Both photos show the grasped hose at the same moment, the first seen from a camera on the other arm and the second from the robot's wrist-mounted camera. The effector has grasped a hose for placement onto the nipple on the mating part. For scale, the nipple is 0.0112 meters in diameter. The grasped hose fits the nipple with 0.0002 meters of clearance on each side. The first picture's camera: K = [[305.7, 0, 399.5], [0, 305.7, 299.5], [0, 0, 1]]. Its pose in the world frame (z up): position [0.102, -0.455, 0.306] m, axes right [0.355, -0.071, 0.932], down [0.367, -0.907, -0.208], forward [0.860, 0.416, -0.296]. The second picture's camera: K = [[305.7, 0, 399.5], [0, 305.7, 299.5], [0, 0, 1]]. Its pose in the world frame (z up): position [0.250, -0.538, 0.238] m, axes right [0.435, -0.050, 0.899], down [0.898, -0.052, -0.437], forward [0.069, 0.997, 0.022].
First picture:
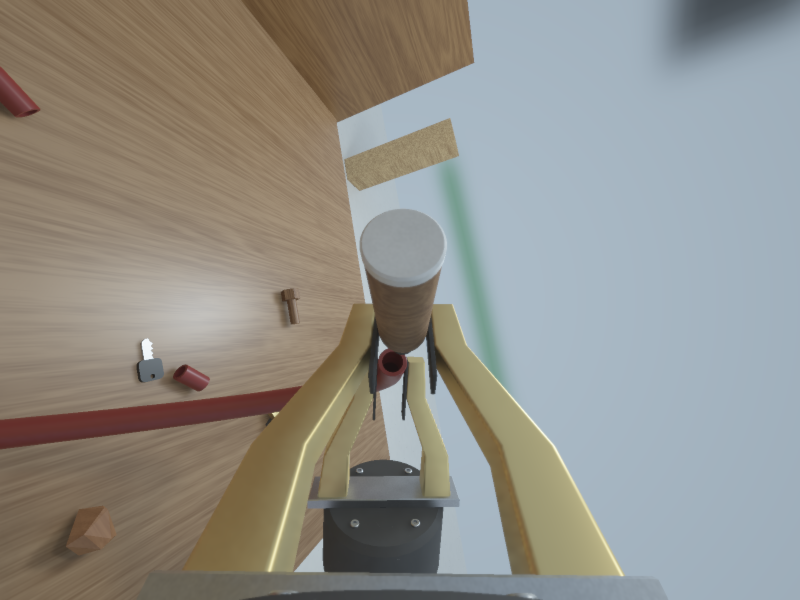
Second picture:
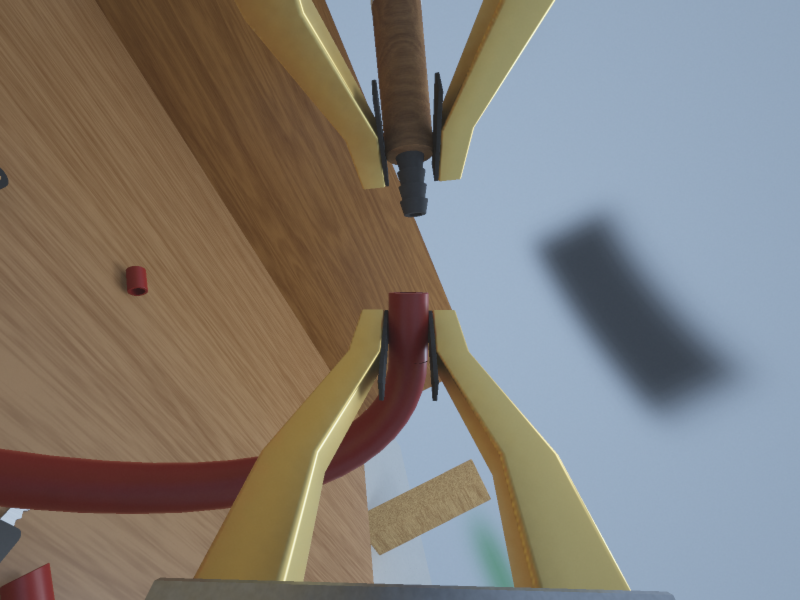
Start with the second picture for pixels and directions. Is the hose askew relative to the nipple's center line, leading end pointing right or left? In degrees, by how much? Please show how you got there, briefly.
Leading end at [408, 292]
20 mm back along its center line: [408, 342]
If it were straight, that would be at [412, 342]
The difference has a component of 4.7 px left
At about 2.48 px/mm, that's 4.7 / 2.48 = 1.9 mm
Its back end leans asin(1.9 / 20) = 5° that way, so its leading end points right
Final answer: Right, 5 deg
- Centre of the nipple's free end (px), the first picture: [402, 345]
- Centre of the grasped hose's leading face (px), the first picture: [392, 361]
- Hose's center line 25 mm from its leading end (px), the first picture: [390, 370]
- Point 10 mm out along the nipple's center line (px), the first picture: [402, 351]
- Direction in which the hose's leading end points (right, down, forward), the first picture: [0.09, -0.41, -0.91]
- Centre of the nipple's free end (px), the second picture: [415, 214]
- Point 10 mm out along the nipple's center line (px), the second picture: [417, 240]
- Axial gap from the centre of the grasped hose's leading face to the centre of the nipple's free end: 30.3 mm
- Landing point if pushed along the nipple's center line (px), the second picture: [401, 215]
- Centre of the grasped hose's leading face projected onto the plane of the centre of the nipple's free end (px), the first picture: [390, 346]
